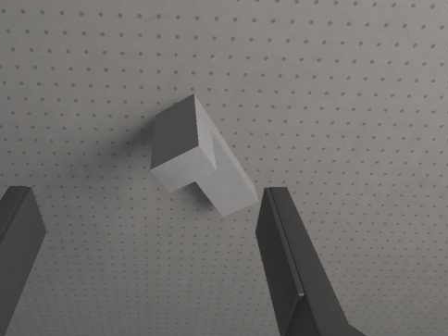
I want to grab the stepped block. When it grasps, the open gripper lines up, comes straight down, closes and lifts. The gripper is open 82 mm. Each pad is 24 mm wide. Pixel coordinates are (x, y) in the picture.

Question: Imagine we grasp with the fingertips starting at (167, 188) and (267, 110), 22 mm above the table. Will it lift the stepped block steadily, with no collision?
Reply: No
